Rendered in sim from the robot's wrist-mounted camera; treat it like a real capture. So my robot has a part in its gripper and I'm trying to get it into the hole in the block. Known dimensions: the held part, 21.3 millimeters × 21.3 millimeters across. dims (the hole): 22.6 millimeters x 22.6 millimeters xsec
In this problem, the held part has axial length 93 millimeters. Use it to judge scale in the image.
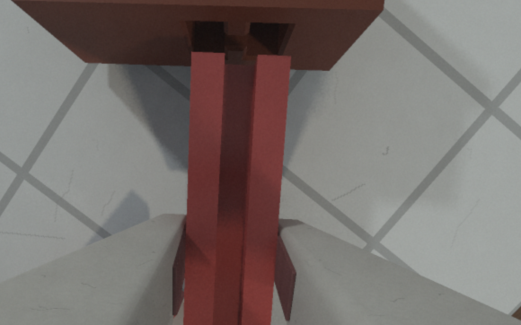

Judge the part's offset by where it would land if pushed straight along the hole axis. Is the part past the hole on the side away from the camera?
No
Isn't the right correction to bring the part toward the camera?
No
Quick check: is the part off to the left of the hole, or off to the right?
It's off to the right.
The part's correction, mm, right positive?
-0.9 mm
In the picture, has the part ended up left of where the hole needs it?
No
